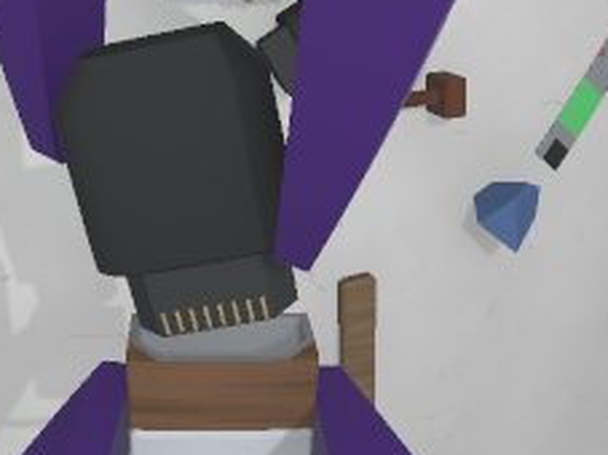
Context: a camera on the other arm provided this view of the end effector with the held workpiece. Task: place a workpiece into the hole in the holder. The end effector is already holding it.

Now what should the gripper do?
Swing the workpiece's rear end 13° to the right, pivoting on its tip. Turn it 3° anticlockwise, as seen from its rear end. Move the workpiece 2.4 mm toward the viewer. Then slide it straight in.
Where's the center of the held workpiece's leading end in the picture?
(219, 312)
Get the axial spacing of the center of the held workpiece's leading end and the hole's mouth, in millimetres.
2.8
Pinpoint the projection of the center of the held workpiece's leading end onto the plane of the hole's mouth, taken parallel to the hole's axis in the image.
(219, 328)
